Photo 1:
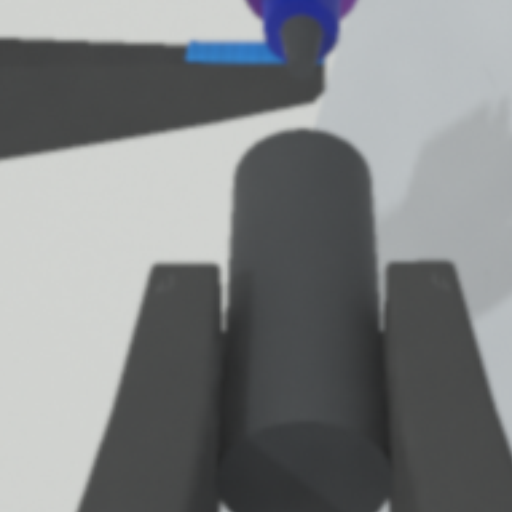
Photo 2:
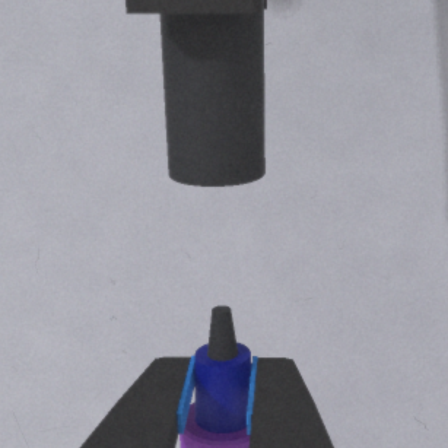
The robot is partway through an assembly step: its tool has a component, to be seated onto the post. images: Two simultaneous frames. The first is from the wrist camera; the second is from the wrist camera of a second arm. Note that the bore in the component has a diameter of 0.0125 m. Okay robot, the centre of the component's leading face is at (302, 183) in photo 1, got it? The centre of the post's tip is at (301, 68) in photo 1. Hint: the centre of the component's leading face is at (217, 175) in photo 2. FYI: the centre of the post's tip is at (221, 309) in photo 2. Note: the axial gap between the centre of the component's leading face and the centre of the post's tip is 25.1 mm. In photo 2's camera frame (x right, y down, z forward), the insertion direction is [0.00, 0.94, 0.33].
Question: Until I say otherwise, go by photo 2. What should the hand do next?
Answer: It's lined up and straight, so slide it straight on.
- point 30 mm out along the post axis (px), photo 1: (302, 209)
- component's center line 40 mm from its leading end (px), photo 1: (304, 434)
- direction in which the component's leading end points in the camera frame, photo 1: [-0.02, -0.59, 0.81]
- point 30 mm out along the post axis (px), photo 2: (216, 146)
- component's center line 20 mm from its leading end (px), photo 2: (213, 54)
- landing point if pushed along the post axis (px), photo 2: (221, 309)
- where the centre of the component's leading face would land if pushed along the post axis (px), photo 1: (301, 68)
